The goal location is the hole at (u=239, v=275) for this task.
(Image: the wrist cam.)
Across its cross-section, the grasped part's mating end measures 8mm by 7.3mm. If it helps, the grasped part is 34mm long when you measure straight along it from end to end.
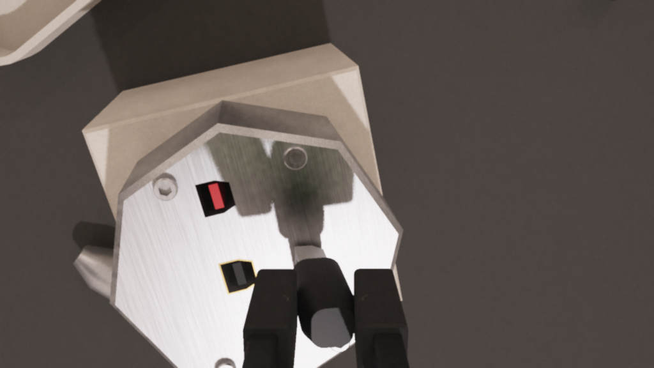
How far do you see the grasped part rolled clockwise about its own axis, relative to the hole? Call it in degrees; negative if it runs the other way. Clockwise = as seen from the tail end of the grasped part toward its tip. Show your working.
Across its tip, its midline runs from (294,260) to (323,258)
Matched to the hole, that would run from (295,263) to (322,256)
So it's rolled about 12° clockwise
So: 12

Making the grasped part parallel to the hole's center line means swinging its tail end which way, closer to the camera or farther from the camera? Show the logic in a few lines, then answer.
If it were straight, the grasped part would be seen about 28° from end-on
It's seen about 25° from end-on
Its tail end leans 28 - 25 = 3° closer to the camera, so its tip points farther from the camera
So: farther

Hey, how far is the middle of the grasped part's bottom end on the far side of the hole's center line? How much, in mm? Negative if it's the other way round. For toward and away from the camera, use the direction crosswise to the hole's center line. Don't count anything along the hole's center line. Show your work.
Tip at (309,259), hole at (239,275)
Gap along the axis ≈ 1.4 mm
Pushed straight in, it lands at (308,257)
Its miss has a component of 10.2 px closer to the camera
Scale that way ≈ 3.51 px/mm
Offset = 10.2 / 3.51 = 2.9 mm
So: -2.9

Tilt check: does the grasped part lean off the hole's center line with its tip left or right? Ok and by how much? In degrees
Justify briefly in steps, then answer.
Tip at (309,259)
30 mm back along its center line: (329,317)
If it were straight, that would be at (323,326)
The difference has a component of 5.9 px right
At about 4.85 px/mm, that's 5.9 / 4.85 = 1.2 mm
Its tail end leans asin(1.2 / 30) = 2° that way, so its tip points left
So: 2° left

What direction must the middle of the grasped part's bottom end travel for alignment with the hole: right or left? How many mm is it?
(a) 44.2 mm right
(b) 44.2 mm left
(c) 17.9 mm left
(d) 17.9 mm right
c

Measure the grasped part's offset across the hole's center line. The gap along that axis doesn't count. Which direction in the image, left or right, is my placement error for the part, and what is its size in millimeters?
Right, 17.9 mm

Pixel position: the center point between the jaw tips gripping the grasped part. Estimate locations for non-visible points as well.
(325,298)

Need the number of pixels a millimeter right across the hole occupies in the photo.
4.0

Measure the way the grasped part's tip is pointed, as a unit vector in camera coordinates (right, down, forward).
[-0.17, -0.27, 0.95]
